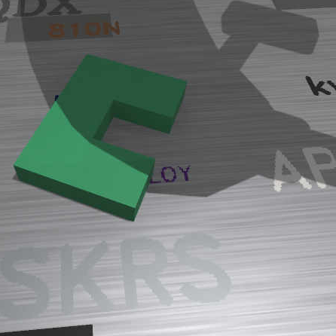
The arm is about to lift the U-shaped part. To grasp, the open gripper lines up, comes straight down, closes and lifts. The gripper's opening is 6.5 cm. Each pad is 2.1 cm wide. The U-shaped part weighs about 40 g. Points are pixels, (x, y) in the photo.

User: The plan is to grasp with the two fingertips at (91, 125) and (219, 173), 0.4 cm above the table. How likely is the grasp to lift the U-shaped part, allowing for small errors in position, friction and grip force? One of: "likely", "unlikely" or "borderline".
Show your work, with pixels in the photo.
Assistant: Way in: a finger hits the U-shaped part at (79, 128).
Answer: unlikely
